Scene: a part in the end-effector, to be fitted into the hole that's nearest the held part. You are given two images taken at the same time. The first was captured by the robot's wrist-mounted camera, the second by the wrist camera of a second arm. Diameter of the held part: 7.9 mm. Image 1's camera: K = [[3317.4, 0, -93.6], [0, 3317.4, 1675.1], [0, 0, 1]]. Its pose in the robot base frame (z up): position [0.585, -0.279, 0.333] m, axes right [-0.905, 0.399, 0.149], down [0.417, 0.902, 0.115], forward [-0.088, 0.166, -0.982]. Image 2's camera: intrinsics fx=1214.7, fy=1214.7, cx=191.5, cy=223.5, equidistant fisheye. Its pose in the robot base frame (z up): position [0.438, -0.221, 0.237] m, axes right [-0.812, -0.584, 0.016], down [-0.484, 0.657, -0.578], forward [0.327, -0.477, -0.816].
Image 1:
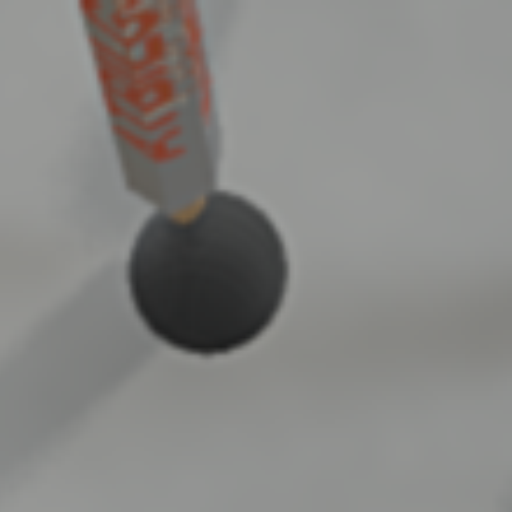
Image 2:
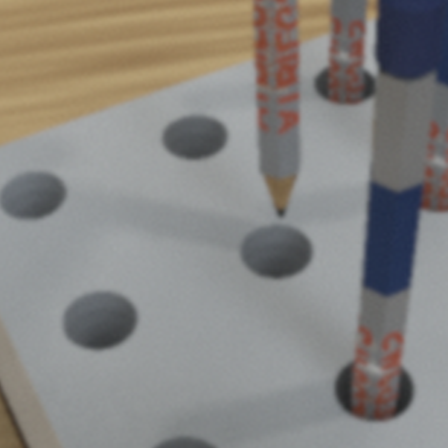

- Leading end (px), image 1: [187, 221]
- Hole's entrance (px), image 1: [208, 272]
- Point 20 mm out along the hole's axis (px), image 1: [230, 186]
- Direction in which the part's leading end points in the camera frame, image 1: [0.18, -0.01, 0.98]
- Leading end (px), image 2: [281, 217]
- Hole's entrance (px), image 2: [276, 251]
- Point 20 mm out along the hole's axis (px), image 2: [276, 167]
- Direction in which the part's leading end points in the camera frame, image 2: [0.06, 0.81, 0.58]
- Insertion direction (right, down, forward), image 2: [0.05, 0.69, 0.72]
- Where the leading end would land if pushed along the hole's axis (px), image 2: [281, 238]
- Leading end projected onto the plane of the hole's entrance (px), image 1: [182, 243]
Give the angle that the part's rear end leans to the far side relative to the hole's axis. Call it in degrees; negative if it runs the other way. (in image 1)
3
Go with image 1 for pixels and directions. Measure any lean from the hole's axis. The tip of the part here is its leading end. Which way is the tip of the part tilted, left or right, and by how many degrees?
Right, 11 degrees
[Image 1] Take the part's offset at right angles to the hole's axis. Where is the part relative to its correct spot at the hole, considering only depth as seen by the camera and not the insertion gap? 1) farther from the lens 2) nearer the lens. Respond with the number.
1
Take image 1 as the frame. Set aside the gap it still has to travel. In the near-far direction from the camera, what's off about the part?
It's too far from the camera.
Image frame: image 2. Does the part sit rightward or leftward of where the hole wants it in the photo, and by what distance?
Rightward, 0.8 mm
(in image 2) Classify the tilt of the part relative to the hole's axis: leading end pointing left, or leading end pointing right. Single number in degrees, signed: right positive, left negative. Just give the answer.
1
